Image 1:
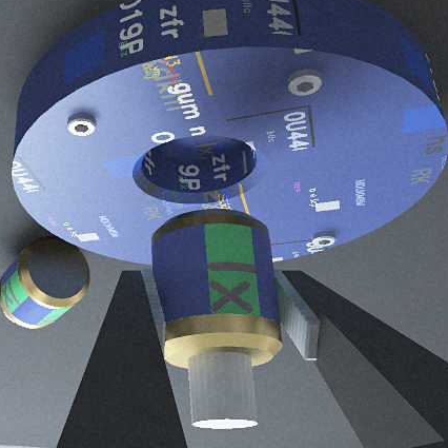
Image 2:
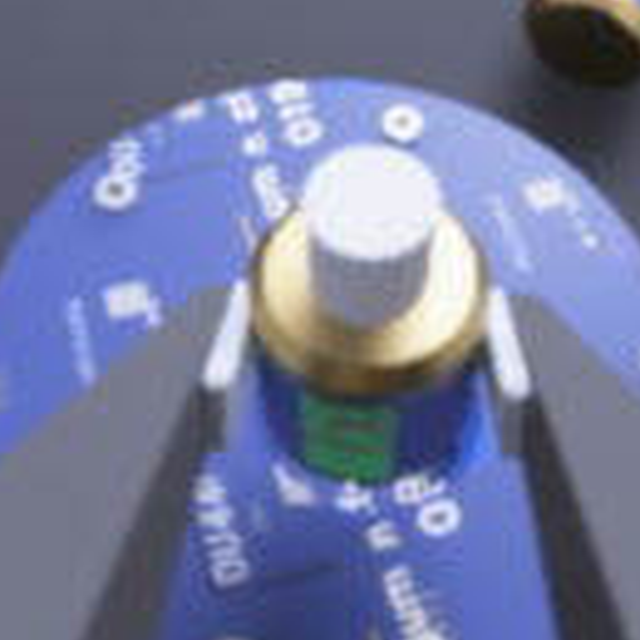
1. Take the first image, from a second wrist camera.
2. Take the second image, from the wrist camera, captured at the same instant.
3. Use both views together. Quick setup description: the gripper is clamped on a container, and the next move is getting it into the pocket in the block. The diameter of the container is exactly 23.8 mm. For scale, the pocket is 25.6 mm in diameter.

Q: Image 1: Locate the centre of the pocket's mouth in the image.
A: x=198, y=172
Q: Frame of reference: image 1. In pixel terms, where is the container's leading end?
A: x=208, y=228
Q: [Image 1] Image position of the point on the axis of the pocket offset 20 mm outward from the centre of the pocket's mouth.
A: x=203, y=253
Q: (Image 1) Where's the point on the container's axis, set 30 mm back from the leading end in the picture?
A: x=220, y=374
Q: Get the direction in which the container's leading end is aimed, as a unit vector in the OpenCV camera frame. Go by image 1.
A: [0.02, -0.91, 0.42]
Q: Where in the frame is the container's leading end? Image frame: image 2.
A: x=365, y=397
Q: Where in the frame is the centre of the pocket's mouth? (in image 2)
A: x=366, y=413
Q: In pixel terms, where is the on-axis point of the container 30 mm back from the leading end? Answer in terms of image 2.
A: x=370, y=256
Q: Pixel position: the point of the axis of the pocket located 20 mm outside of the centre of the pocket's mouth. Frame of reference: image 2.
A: x=373, y=348
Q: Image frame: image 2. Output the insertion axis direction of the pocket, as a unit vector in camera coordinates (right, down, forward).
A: [-0.01, 0.62, 0.78]
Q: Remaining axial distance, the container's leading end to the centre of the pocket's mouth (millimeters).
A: 16 mm
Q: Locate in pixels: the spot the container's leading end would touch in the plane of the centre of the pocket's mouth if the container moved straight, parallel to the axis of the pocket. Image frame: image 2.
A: x=361, y=446
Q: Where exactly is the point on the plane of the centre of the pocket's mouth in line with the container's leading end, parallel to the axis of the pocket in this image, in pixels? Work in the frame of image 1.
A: x=203, y=161
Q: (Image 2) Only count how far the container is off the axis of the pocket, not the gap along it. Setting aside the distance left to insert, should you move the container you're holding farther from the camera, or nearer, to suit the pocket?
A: Farther
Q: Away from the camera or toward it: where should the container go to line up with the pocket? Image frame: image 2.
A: Away from it
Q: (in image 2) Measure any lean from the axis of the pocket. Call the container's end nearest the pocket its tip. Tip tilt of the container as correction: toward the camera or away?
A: As correction, the tip should be tilted 3° away from the camera.
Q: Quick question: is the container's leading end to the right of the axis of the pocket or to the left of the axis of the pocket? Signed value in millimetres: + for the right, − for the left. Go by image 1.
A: 1
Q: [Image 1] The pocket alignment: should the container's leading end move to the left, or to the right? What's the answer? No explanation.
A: left
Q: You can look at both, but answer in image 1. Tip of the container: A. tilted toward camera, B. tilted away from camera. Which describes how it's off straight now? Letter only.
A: A
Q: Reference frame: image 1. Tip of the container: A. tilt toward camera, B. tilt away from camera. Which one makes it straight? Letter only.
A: B
